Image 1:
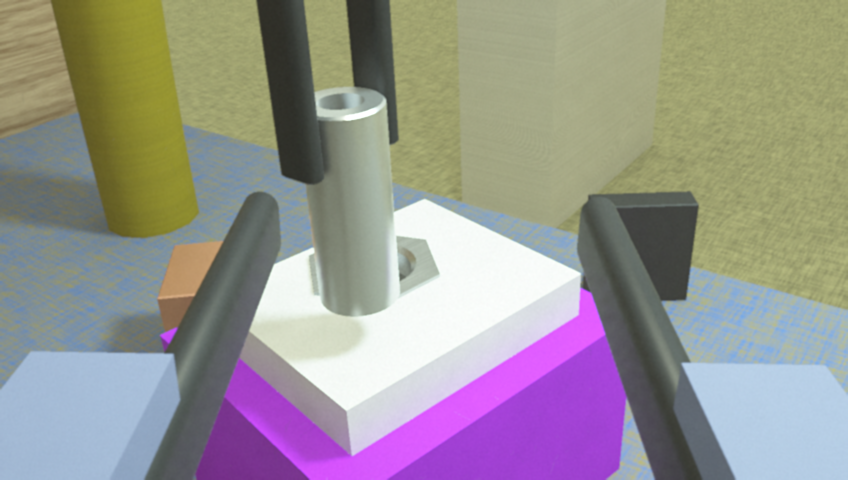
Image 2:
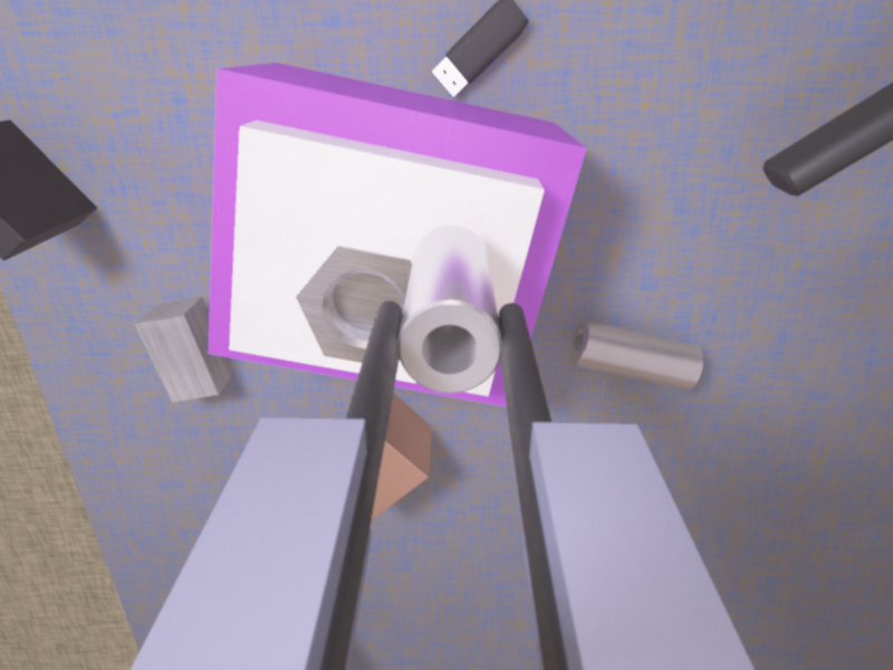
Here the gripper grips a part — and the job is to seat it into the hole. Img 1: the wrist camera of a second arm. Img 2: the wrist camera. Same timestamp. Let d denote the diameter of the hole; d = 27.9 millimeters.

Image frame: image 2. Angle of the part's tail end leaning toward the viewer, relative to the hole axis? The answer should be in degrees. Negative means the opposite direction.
0.0

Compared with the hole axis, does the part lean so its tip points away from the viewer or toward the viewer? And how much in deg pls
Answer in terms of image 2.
0.0 degrees

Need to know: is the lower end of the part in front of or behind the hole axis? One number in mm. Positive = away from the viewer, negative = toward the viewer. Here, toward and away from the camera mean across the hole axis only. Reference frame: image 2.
-30

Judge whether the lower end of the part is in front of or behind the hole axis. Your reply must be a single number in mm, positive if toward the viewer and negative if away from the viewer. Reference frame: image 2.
30
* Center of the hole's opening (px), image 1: (372, 264)
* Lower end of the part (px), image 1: (359, 293)
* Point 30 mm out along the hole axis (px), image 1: (366, 190)
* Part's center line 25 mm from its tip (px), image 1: (352, 224)
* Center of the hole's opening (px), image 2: (365, 310)
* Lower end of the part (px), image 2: (451, 262)
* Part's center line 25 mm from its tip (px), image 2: (450, 289)
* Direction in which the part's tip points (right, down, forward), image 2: [0.01, -0.44, 0.90]
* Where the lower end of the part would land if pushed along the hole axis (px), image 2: (451, 249)
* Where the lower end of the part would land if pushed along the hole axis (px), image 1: (363, 328)
